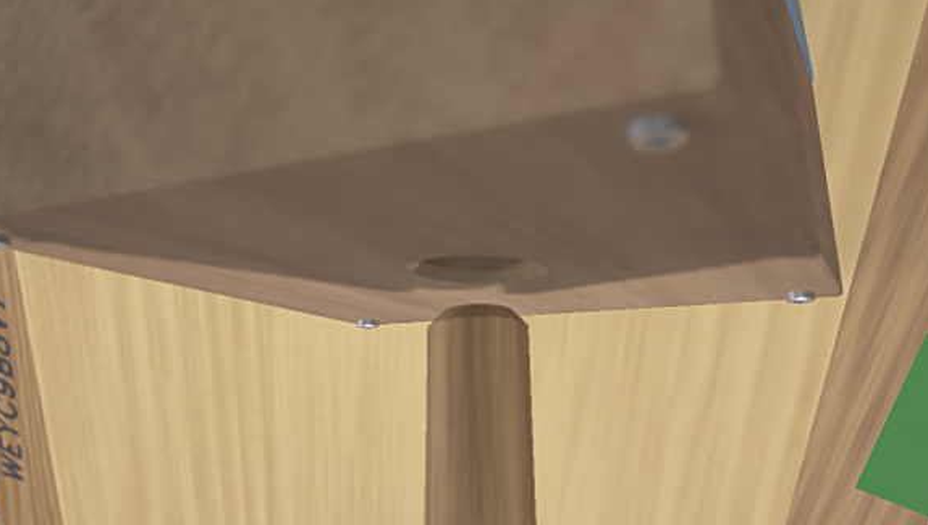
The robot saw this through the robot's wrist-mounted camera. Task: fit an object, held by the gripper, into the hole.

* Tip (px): [477, 311]
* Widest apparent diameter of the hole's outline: 115 px
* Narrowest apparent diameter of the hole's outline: 23 px
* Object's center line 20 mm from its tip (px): [479, 482]
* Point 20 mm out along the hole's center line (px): [475, 434]
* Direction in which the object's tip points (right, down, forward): [-0.02, -0.91, 0.42]
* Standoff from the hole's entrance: 5.3 mm
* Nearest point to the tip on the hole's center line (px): [477, 311]
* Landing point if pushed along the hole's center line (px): [478, 270]
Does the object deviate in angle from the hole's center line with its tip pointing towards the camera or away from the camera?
Away
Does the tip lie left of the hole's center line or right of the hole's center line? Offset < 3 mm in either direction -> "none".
none
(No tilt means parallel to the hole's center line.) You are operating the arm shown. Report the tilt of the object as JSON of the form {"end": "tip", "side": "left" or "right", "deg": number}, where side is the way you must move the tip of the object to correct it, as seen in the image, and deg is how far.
{"end": "tip", "side": "right", "deg": 2}
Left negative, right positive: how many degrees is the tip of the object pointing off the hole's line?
-2°
